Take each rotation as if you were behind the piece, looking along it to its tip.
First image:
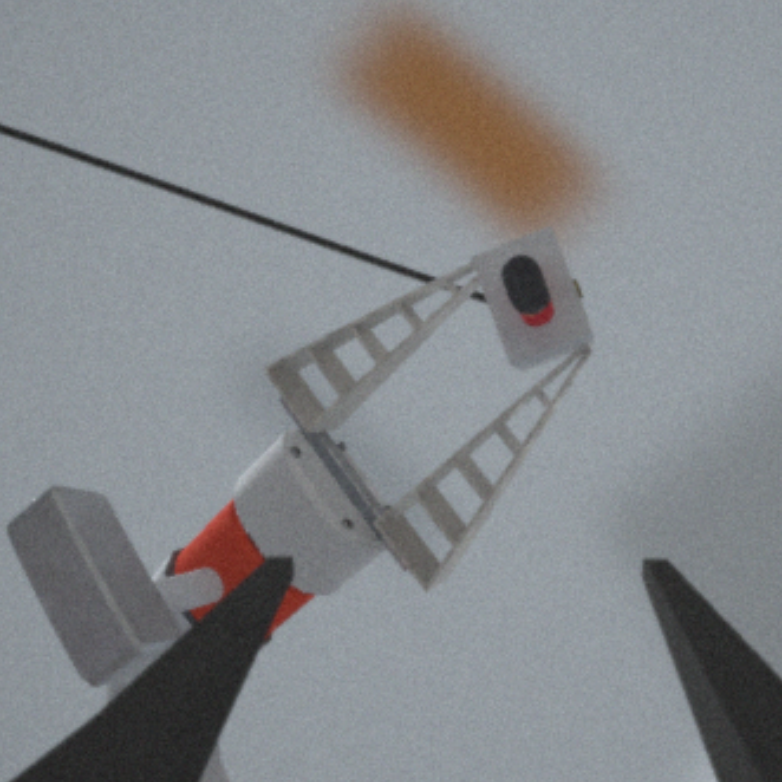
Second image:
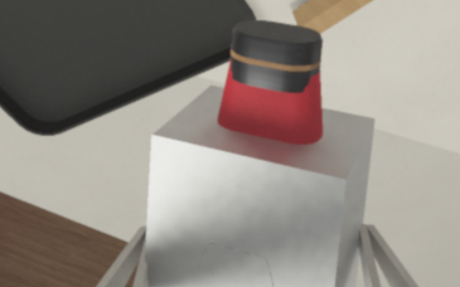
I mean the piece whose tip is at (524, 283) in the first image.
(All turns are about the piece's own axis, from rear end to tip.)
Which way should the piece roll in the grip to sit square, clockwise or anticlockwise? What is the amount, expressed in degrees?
19° clockwise
